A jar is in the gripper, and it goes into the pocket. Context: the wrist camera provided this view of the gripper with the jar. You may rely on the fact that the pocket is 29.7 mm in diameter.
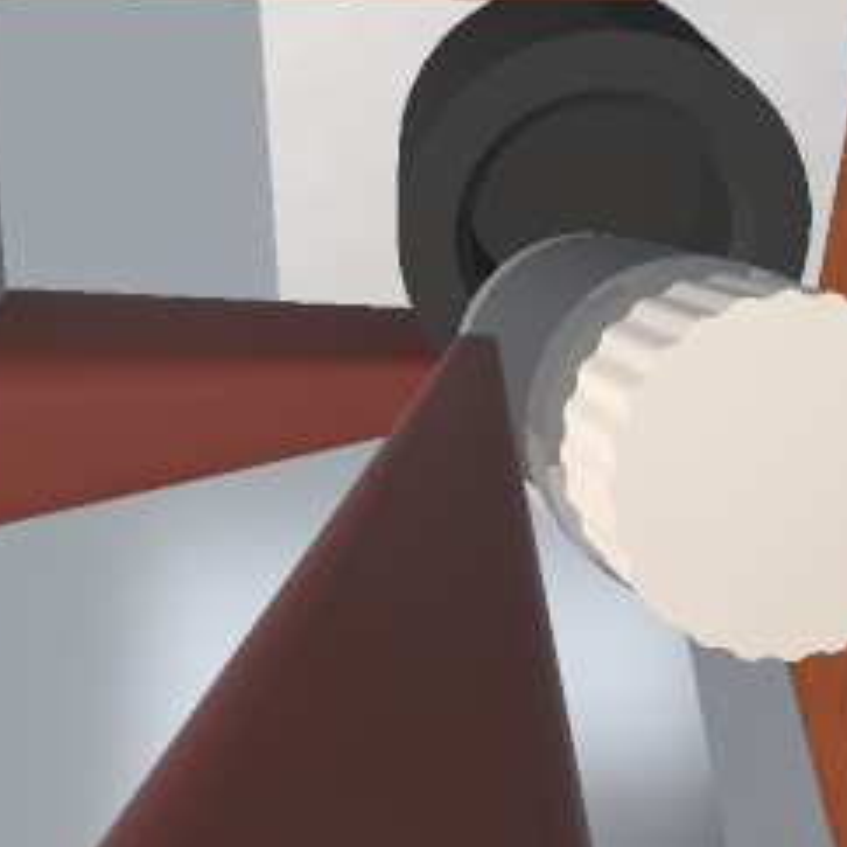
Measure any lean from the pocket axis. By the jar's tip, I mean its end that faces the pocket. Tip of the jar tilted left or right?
Left

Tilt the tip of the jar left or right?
Right

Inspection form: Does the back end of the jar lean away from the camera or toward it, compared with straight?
The back end leans 11° toward the camera.

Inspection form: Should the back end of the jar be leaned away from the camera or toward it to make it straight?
The back end should be leaned 11° away from the camera.

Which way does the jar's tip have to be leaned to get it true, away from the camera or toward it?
Toward

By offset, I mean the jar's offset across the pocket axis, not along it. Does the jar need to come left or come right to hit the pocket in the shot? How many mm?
Right, 6.9 mm

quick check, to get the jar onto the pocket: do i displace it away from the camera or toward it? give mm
toward the camera, 5.4 mm
